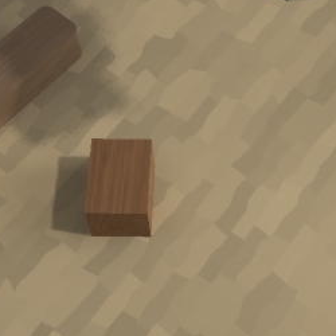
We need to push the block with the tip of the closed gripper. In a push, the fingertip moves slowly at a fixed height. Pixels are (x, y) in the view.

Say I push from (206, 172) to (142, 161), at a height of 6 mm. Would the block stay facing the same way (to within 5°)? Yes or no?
No
